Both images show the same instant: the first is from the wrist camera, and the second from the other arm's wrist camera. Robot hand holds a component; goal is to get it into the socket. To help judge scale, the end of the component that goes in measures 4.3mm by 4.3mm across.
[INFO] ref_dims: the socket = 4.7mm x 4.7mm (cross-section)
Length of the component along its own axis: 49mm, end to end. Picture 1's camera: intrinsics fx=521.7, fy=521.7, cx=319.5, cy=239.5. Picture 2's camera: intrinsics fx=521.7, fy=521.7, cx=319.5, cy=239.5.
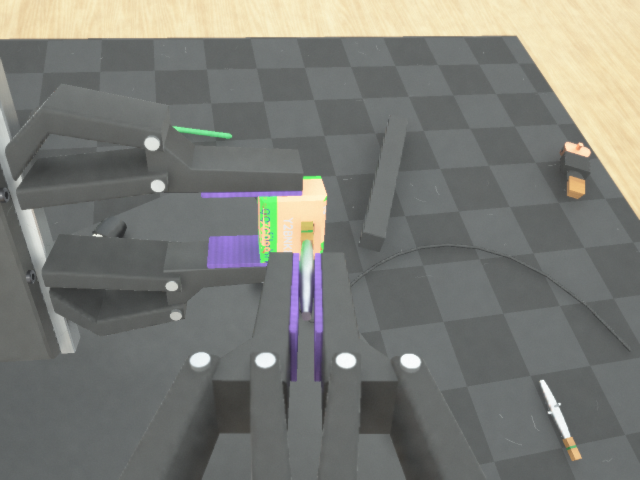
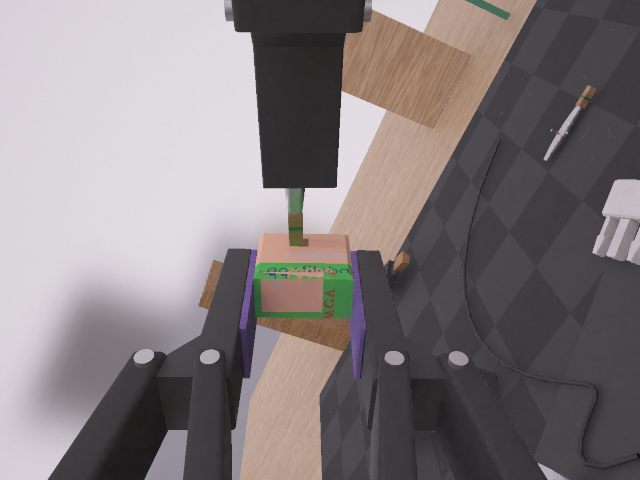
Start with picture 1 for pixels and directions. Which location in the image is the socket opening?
(308, 229)
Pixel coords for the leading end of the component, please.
(307, 226)
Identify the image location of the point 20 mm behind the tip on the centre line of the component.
(307, 257)
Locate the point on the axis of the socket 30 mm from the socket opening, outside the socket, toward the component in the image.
(320, 280)
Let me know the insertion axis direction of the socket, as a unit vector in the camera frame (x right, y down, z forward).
[-0.16, -0.56, 0.81]
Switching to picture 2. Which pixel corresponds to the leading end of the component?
(295, 241)
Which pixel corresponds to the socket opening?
(301, 242)
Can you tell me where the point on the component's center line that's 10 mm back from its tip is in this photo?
(295, 216)
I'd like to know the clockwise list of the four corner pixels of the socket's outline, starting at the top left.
(293, 238), (308, 238), (308, 246), (293, 246)
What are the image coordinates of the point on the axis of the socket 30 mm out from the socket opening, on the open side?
(301, 153)
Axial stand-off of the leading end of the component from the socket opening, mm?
0.4 mm
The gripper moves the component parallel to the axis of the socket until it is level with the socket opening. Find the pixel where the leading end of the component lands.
(295, 242)
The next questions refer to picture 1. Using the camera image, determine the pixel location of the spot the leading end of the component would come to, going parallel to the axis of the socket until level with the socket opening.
(307, 225)
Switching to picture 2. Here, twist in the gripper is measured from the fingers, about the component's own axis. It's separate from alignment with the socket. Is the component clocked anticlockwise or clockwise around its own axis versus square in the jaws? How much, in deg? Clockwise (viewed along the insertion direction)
4° anticlockwise
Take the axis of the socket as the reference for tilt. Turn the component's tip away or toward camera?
toward
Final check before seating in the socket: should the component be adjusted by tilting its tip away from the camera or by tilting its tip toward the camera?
It should be adjusted by tilting its tip 8° toward the camera.
